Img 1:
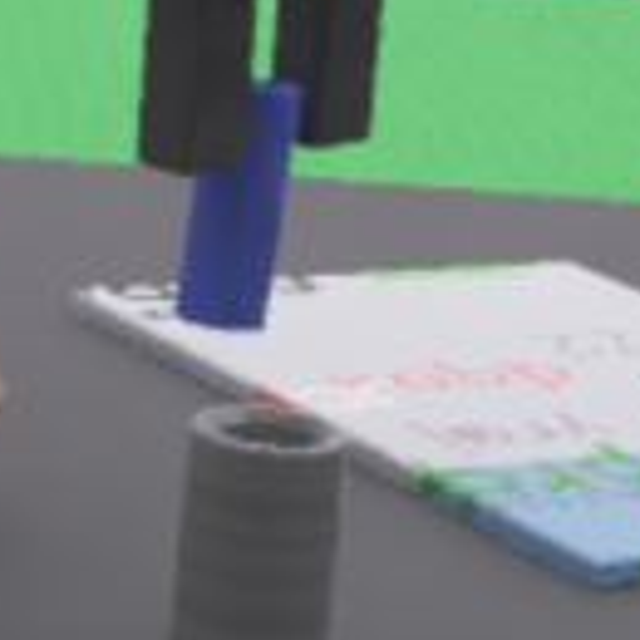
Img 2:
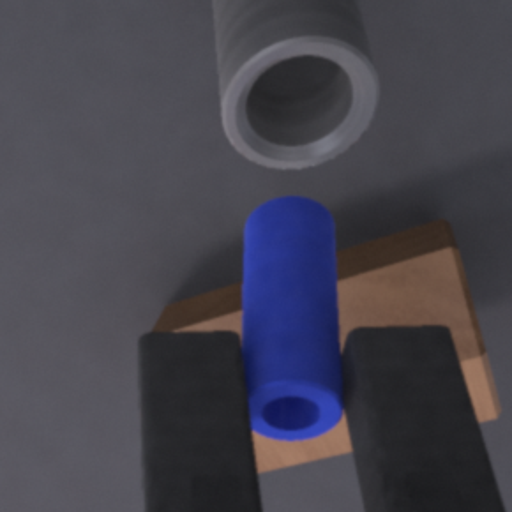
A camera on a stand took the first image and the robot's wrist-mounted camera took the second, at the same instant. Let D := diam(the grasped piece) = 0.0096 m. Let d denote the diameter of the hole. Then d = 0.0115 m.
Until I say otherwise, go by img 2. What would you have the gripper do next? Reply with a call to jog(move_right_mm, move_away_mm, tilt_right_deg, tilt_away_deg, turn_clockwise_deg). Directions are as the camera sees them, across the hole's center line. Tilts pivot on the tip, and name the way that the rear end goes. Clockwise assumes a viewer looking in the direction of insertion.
jog(3.0, -8.5, 5, 1, 0)
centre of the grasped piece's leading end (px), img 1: (219, 321)
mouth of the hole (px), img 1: (271, 427)
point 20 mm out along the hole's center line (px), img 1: (291, 238)
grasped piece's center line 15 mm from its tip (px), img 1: (241, 179)
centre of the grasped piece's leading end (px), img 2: (289, 230)
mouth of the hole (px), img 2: (300, 109)
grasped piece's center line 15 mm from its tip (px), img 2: (290, 333)
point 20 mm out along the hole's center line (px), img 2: (320, 239)
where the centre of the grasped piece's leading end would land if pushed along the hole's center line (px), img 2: (281, 176)
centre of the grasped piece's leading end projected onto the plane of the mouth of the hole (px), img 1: (210, 404)
